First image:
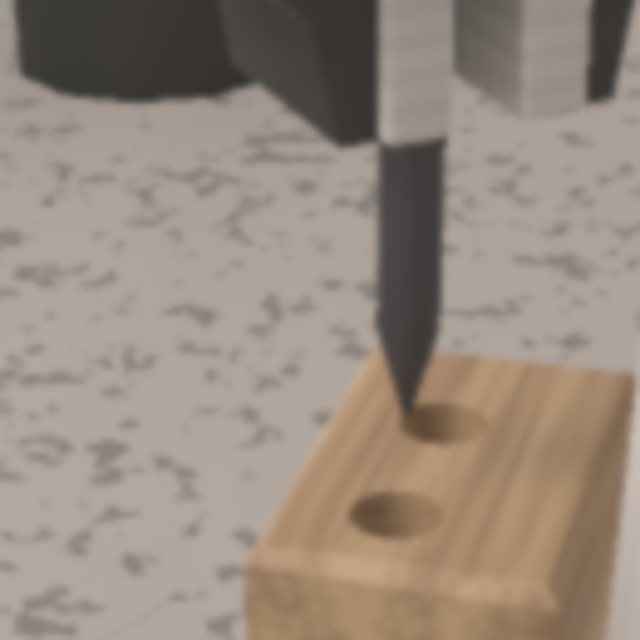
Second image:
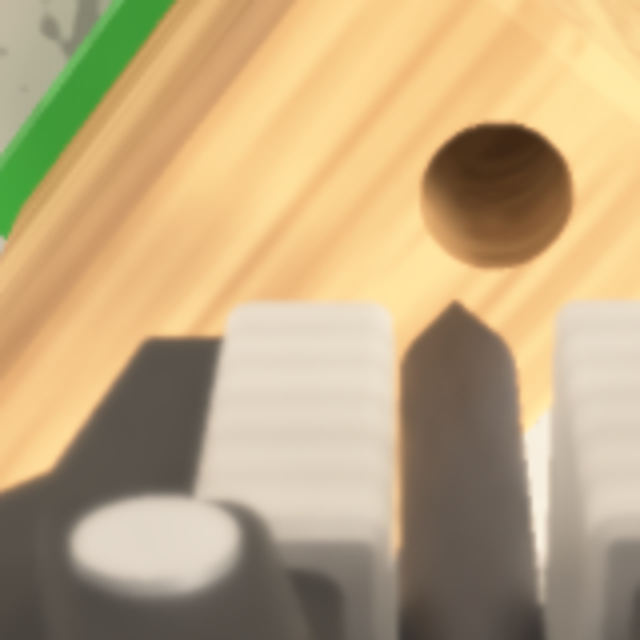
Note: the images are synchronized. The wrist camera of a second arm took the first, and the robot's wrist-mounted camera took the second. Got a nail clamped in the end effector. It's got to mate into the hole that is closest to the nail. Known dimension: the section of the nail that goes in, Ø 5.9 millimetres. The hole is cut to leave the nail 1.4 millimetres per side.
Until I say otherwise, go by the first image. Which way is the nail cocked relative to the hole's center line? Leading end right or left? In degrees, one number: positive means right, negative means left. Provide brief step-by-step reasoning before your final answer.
Leading end at (406, 414)
20 mm back along its center line: (410, 215)
If it were straight, that would be at (407, 213)
The difference has a component of 2.9 px right
At about 11.5 px/mm, that's 2.9 / 11.5 = 0.3 mm
Its rear end leans asin(0.3 / 20) = 1° that way, so its leading end points left
So: -1
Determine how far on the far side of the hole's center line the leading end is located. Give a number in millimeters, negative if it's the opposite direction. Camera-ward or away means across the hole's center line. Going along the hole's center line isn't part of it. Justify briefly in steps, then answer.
The first image: leading end at (406, 414), hole at (395, 514)
The second image: leading end at (455, 308), hole at (496, 197)
Let g be the gap along the axis, d the offset away from the first image's camera, and s the offset to the right in the first image
s ≈ 0.9 mm
In the first image it looks 9.2 mm out along the axis: 0.86 g + 0.51 d = 9.2
In the second image it looks 5.5 mm out along the axis: 0.35 g + 0.79 d - 0.51 s = 5.5
Solving: g = 8.4 mm, d = 3.8 mm
So: +3.8
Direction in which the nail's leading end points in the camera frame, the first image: [0.04, 0.88, 0.48]
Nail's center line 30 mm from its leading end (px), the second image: (468, 582)
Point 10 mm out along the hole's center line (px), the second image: (504, 263)
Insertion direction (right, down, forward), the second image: [0.02, -0.53, 0.85]
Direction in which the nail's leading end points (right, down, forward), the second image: [0.03, -0.51, 0.86]
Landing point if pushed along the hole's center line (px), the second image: (451, 250)
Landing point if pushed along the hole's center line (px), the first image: (405, 493)
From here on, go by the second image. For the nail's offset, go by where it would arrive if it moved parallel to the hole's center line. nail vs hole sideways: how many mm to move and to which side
2.8 mm, right
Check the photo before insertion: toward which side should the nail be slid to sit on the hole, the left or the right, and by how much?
The right, 2.8 mm
